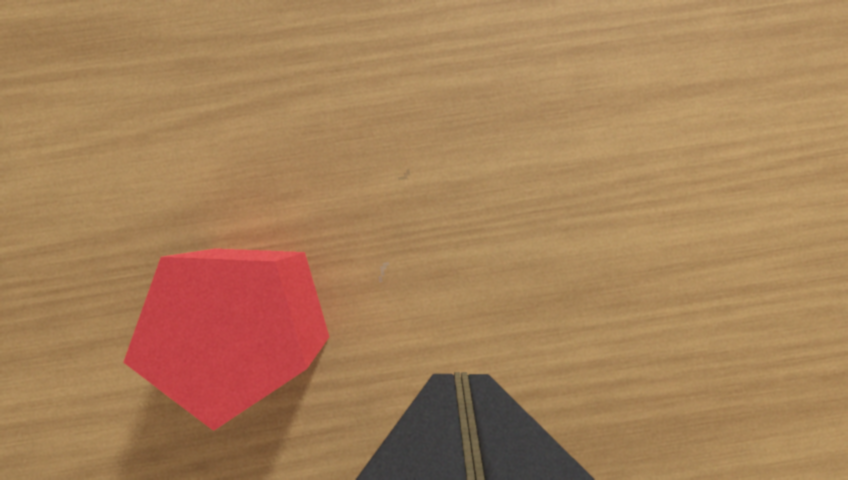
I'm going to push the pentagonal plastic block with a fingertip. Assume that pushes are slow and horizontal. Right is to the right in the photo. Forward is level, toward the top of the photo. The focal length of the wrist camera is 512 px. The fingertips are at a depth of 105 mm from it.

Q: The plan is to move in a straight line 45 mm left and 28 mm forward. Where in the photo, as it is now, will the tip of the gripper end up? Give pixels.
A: (234, 251)

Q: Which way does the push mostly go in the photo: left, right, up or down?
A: left

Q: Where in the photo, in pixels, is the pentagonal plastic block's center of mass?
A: (239, 322)

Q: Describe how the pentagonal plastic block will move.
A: It slides, and turns counterclockwise by about 30° (seen from above).

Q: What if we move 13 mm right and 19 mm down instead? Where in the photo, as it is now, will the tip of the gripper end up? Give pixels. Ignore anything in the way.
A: (507, 361)

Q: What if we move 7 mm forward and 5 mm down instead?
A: (457, 347)
